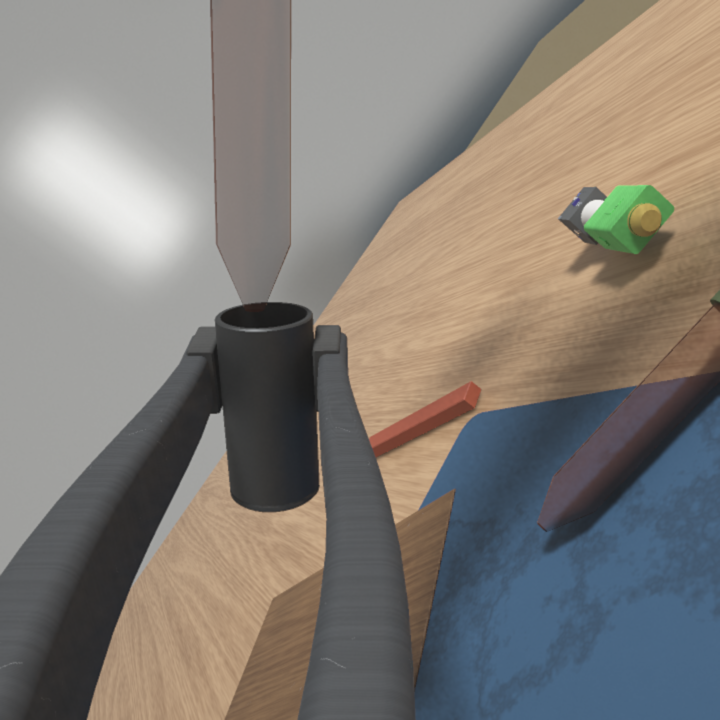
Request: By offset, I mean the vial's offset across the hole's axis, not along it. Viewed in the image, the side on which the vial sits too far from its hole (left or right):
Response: Left
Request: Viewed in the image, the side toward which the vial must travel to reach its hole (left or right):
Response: Right
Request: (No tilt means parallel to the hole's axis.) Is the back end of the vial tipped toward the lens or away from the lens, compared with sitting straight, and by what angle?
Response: Away from the lens, 6°
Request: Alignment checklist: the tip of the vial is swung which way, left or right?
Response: left
